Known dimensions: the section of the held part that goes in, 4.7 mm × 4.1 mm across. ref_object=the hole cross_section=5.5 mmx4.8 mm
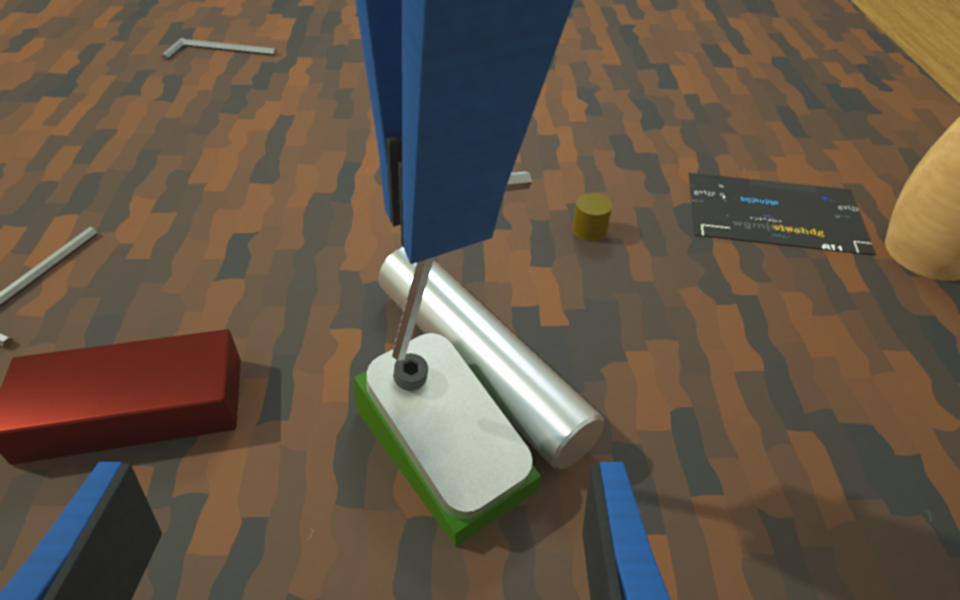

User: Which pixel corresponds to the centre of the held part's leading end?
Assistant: (398, 355)

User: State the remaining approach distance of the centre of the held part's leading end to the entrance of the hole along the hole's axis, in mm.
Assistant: 16 mm

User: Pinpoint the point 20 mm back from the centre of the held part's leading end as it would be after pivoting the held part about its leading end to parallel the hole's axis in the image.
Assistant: (401, 321)

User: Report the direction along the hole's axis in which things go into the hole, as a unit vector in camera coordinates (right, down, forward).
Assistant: [-0.16, 0.56, 0.81]

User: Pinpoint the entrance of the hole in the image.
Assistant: (411, 367)

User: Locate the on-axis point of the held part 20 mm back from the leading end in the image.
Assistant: (410, 314)

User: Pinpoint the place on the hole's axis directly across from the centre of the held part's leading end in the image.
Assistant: (414, 344)

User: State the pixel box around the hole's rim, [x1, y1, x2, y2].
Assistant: [404, 360, 418, 374]

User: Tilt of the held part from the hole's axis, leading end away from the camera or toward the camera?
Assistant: Toward

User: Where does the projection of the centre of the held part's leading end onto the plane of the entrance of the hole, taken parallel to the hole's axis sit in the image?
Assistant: (396, 378)

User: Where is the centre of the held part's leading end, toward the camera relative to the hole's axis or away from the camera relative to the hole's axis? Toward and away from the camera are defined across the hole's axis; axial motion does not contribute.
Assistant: Toward

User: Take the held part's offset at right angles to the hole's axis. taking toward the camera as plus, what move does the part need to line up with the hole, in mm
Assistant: -5 mm

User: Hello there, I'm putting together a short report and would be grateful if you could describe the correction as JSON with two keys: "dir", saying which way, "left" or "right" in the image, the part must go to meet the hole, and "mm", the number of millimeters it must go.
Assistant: {"dir": "right", "mm": 4}

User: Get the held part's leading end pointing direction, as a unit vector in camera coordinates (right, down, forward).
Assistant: [-0.27, 0.65, 0.71]
